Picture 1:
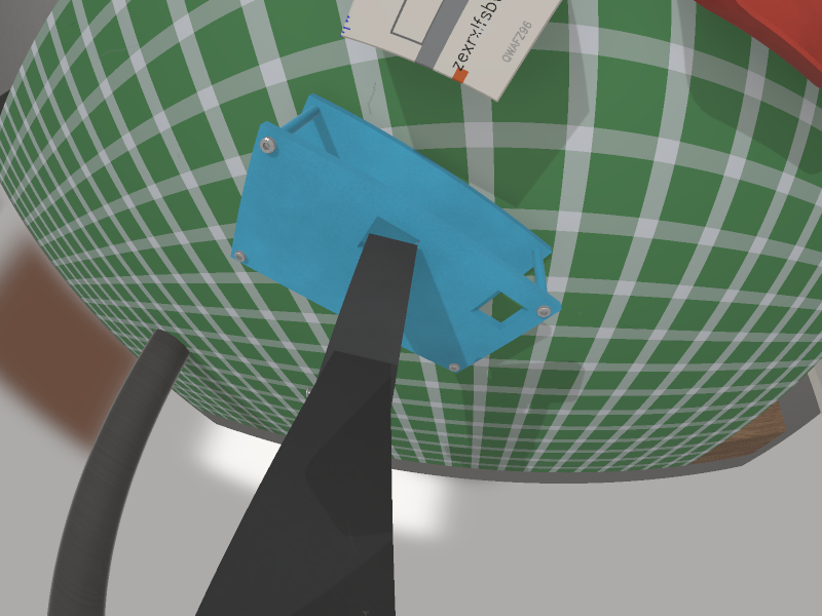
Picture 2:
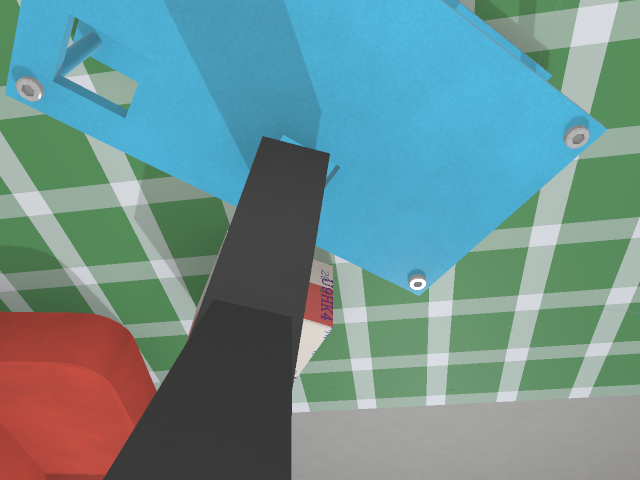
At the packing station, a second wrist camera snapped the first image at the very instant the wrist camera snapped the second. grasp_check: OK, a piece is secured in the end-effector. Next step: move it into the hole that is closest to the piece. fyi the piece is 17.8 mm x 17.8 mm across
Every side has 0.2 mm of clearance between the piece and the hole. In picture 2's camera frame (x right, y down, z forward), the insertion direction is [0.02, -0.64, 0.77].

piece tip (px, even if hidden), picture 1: (389, 256)
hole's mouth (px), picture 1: (387, 244)
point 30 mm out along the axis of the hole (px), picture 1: (365, 303)
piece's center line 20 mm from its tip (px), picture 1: (379, 291)
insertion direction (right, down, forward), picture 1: [0.19, -0.75, 0.64]
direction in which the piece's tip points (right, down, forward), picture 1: [0.11, -0.70, 0.71]
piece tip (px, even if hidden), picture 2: (291, 169)
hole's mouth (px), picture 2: (295, 175)
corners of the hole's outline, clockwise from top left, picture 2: (283, 134), (340, 167), (306, 211), (252, 183)
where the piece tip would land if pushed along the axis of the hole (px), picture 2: (291, 164)
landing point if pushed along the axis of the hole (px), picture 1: (391, 251)
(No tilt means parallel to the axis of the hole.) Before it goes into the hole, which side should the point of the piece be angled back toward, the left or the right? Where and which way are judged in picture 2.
It should be angled back toward the left.
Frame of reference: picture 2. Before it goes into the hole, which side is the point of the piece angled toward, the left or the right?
It's angled toward the right.
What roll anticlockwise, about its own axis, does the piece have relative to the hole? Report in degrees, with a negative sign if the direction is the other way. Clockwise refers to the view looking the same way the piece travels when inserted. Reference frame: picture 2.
+19
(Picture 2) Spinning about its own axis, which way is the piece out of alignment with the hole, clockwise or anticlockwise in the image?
It's out anticlockwise.
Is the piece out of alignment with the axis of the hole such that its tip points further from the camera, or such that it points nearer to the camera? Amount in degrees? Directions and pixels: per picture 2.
5 degrees nearer
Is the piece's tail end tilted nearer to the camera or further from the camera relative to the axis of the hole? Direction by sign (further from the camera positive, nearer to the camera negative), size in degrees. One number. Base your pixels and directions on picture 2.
+5
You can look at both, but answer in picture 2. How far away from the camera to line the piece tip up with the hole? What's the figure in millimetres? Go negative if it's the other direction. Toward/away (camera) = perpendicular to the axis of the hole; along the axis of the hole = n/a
+3.5
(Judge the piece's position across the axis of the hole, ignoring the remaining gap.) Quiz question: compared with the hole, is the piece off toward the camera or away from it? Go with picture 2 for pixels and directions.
Toward it
